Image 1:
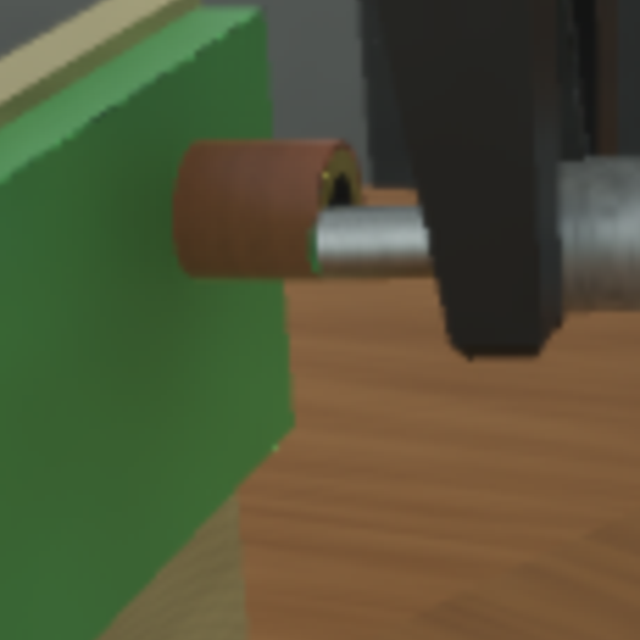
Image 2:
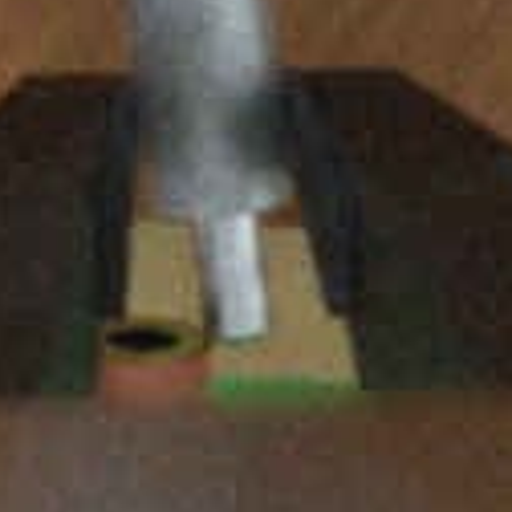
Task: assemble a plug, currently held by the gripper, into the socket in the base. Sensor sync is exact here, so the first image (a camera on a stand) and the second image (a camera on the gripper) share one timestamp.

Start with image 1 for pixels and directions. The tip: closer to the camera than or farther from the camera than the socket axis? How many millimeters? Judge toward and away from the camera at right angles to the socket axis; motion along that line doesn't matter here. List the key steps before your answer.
Image 1: tip at x=313, y=244, socket at x=340, y=210
Image 2: tip at x=239, y=335, socket at x=142, y=339
Let g be the gap along the axis, d the offset away from image 1's camera, and s the offset downward in image 1
s ≈ 2.6 mm
In image 1 it looks -2.0 mm out along the axis: 0.94 g + 0.34 d = -2.0
In image 2 it looks 7.5 mm across the axis (right is positive): -0.95 d + 0.3 s = 7.5
Solving: g = 0.4 mm, d = -7.1 mm
Answer: closer, 7.1 mm
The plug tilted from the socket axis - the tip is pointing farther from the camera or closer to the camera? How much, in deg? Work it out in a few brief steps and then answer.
If it were straight, the plug would be seen about 70° from end-on
It's seen about 79° from end-on
Its rear end leans 79 - 70 = 9° farther from the camera, so its tip points closer to the camera
Answer: closer, 9°
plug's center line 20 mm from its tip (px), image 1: x=573, y=236
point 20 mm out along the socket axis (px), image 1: x=584, y=213
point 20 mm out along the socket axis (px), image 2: x=152, y=86
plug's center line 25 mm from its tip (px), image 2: x=197, y=20
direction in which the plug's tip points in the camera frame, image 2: [0.13, 0.98, 0.12]
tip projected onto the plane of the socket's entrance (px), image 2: x=239, y=341
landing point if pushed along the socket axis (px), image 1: x=307, y=244
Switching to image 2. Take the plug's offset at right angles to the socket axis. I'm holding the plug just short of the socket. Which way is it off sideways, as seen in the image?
Right.
